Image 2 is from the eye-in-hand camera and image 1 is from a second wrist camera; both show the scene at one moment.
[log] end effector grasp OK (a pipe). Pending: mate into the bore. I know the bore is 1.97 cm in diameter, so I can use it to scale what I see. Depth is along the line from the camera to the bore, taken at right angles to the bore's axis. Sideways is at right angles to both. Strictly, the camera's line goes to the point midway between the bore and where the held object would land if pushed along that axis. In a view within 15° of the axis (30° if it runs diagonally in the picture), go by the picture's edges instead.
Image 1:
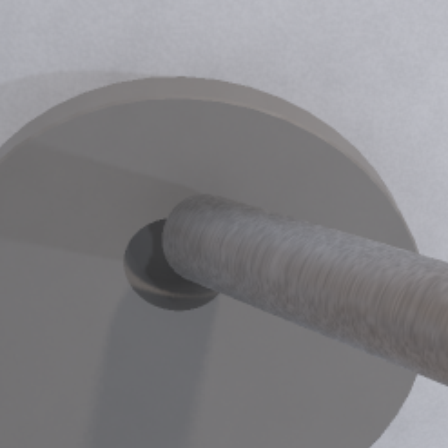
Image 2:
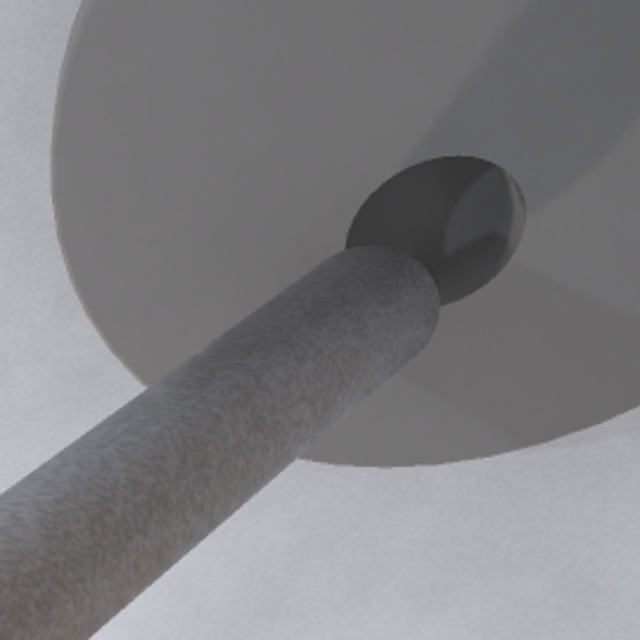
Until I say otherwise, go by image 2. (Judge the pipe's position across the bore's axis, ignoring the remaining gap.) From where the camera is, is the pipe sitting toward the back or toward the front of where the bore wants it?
back
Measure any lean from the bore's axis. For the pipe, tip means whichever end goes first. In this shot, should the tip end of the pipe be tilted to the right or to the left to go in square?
It should be tilted to the left.
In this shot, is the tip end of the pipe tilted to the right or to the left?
It's tilted to the right.
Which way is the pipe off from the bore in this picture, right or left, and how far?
Left, 10 mm
